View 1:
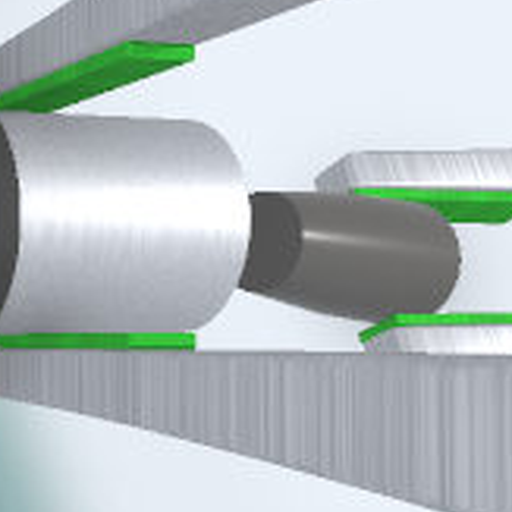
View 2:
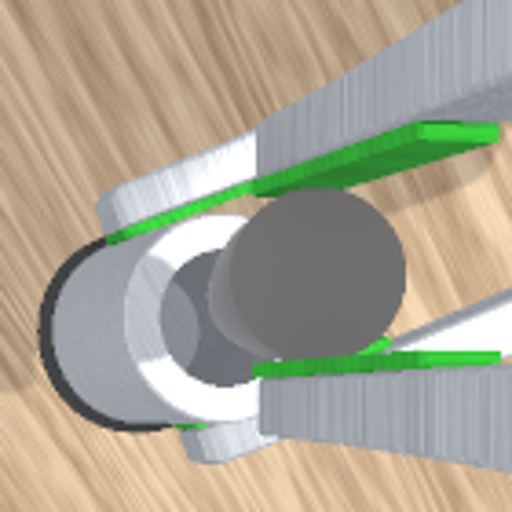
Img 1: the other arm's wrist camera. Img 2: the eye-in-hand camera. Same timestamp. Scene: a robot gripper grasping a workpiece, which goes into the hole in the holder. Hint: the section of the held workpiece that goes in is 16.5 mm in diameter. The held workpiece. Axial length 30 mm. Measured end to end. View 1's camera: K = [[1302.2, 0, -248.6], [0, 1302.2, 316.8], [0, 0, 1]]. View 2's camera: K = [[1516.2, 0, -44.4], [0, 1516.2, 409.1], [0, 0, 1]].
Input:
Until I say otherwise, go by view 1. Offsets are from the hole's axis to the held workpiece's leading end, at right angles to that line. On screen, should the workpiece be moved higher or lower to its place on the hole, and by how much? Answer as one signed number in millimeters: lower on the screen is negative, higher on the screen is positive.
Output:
+1.7 mm
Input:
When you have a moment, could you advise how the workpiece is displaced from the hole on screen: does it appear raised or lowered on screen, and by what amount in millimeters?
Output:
Lowered, 1.7 mm
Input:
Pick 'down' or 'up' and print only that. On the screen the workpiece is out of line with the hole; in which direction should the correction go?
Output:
up
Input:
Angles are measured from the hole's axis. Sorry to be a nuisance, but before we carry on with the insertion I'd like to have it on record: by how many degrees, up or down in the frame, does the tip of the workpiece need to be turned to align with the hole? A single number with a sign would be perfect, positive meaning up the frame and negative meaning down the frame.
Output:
-6°
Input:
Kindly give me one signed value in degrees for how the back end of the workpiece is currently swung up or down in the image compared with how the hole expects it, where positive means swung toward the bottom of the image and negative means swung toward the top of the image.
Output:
+6°
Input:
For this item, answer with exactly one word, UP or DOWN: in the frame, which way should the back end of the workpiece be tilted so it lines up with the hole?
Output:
UP
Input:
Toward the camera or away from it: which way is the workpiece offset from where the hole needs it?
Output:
Toward
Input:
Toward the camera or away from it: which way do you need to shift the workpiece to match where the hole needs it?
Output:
Away
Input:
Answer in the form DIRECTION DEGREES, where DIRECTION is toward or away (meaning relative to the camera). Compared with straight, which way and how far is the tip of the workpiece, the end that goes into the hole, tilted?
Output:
toward 13
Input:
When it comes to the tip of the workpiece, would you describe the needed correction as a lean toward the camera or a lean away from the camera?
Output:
Away
